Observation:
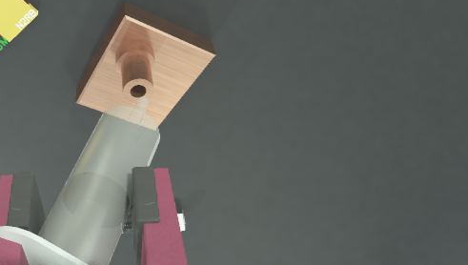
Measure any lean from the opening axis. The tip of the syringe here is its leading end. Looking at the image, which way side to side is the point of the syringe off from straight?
Right

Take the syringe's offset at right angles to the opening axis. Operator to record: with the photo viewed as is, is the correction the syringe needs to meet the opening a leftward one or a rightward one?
Leftward

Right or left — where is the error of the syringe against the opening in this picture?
Right
